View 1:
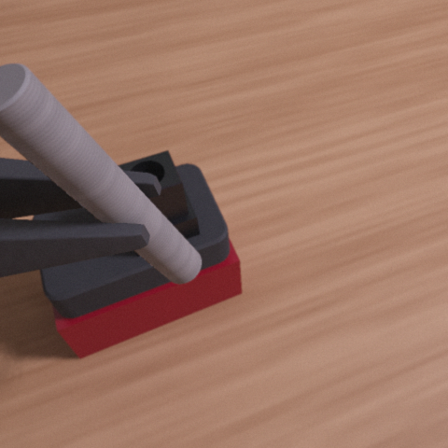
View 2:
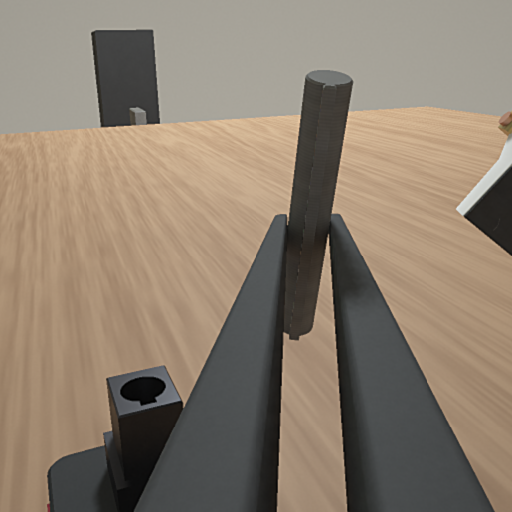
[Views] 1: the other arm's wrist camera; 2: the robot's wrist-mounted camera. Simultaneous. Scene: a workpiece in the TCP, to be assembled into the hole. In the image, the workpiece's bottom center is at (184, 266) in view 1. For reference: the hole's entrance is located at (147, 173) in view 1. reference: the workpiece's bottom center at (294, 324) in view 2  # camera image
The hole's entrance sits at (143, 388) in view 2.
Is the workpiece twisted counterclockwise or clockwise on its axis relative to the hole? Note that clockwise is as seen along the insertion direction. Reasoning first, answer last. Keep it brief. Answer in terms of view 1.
Across its bottom, its midline runs from (182, 282) to (186, 250)
Matched to the hole, that would run from (189, 280) to (179, 252)
So it's rolled about 27° clockwise
Answer: clockwise
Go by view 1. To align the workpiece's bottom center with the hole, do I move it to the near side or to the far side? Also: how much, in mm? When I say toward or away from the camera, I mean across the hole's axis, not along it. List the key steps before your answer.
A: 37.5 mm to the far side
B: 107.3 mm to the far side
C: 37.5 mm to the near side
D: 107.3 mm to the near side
View 1: bottom at (184, 266), hole at (147, 173)
View 2: bottom at (294, 324), hole at (143, 388)
Let g be the gap along the axis, d the offset away from view 1's camera, and s the offset to the right in view 1
s ≈ 3.0 mm
In view 1 it looks -23.1 mm out along the axis: 0.66 g + 0.75 d - 0.01 s = -23.1
In view 2 it looks 9.6 mm out along the axis: 0.85 g - 0.04 d + 0.52 s = 9.6
Solving: g = 7.7 mm, d = -37.5 mm
Answer: A
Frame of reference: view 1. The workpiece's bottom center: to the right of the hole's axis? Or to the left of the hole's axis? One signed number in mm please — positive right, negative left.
3.0
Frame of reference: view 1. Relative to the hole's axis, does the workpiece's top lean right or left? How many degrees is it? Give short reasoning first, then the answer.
Bottom at (184, 266)
50 mm back along its center line: (53, 140)
If it were straight, that would be at (145, 107)
The difference has a component of 98.1 px left
At about 6.83 px/mm, that's 98.1 / 6.83 = 14.4 mm
Its top leans asin(14.4 / 50) = 17° that way, so its bottom points right
Answer: 17° left
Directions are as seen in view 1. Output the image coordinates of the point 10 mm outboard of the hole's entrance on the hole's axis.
(140, 150)
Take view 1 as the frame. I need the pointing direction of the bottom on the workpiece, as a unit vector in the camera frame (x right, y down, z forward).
[0.24, 0.52, 0.82]
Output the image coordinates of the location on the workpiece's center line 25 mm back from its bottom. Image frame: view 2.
(306, 240)
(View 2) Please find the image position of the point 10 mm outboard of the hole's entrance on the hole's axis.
(139, 348)
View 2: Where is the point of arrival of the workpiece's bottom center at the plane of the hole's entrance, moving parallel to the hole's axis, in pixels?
(294, 353)
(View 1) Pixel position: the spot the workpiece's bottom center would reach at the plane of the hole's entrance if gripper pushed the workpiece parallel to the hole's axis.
(188, 282)
